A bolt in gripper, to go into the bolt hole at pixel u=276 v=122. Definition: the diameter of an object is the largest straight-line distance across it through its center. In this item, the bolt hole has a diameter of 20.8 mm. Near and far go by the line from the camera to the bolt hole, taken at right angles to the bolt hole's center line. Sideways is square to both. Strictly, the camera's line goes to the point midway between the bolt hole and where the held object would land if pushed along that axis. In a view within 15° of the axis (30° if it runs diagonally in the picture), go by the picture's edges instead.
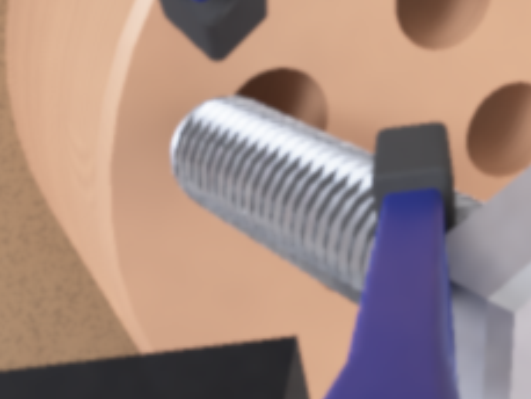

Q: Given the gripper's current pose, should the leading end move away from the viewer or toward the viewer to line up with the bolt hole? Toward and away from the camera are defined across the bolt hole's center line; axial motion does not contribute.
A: away
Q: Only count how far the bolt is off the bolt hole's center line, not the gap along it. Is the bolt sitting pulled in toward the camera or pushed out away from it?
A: Pulled in toward the camera, 9.7 mm.
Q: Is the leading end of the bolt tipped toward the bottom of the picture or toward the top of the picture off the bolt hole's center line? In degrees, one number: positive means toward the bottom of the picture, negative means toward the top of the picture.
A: 8.7
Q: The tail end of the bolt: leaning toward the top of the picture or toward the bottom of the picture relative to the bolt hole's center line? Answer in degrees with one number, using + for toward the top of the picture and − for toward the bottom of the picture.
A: 8.7
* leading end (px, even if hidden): (222, 151)
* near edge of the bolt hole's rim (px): (240, 86)
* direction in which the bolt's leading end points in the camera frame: [-0.54, -0.29, 0.79]
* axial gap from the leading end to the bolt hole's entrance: 9.9 mm
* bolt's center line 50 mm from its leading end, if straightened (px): (352, 287)
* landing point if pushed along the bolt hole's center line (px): (202, 129)
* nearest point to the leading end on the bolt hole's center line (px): (298, 142)
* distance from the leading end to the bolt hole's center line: 14.1 mm
